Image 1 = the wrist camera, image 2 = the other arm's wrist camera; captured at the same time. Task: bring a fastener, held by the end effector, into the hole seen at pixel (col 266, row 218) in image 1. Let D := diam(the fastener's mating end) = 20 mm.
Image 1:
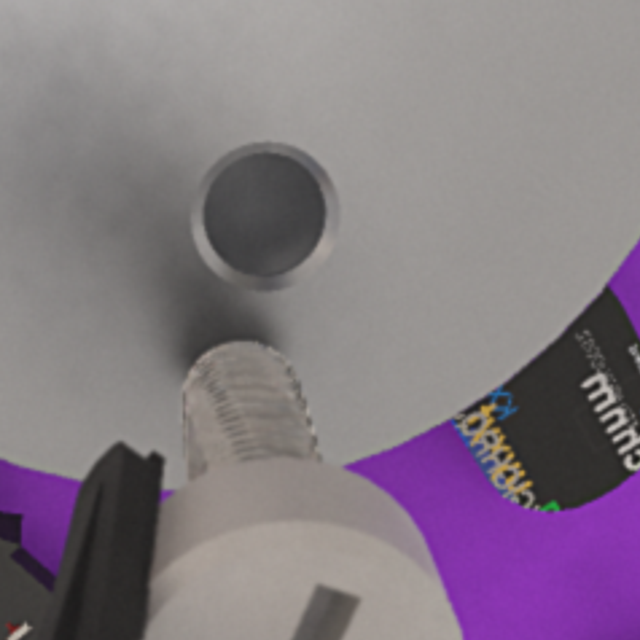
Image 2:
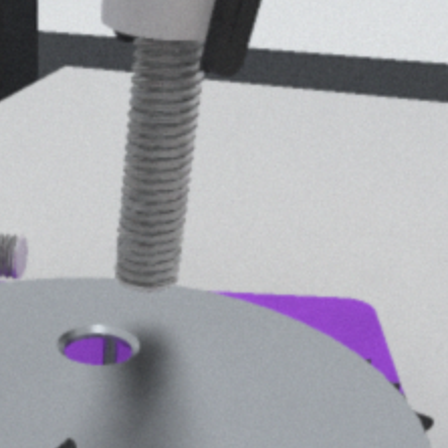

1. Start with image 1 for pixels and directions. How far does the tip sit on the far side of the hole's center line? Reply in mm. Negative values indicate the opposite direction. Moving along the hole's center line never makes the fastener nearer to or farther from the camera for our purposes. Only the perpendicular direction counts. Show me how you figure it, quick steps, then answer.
Image 1: tip at (242, 397), hole at (266, 218)
Image 2: tip at (145, 277), hole at (98, 344)
Let g be the gap along the axis, d the offset away from image 1's camera, and s the offset to the right in image 1
s ≈ -14.1 mm
In image 1 it looks 23.5 mm out along the axis: 0.27 g + 0.96 d + 0.1 s = 23.5
In image 2 it looks 20.8 mm out along the axis: 0.88 g + 0.48 d = 20.8
Solving: g = 11.2 mm, d = 22.8 mm
Final answer: 22.8

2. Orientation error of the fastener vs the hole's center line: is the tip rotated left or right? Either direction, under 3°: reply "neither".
neither

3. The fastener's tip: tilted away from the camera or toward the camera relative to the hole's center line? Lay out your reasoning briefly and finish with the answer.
Tip at (242, 397)
50 mm back along its center line: (262, 520)
If it were straight, that would be at (283, 531)
The difference has a component of 18.1 px toward the camera
At about 6.72 px/mm, that's 18.1 / 6.72 = 2.7 mm
Its tail end leans asin(2.7 / 50) = 3° that way, so its tip points away from the camera
Final answer: Away
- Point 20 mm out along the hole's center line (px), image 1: (282, 252)
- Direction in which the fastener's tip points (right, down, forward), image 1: [-0.10, -0.44, 0.89]
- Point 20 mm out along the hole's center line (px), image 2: (100, 282)
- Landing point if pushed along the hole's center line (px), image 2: (143, 310)
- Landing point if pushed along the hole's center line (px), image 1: (234, 374)

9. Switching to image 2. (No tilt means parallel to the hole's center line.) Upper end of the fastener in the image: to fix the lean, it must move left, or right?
left

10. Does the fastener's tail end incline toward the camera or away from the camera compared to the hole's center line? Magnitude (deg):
3° toward

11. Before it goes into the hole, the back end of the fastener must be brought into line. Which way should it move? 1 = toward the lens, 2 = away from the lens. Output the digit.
2
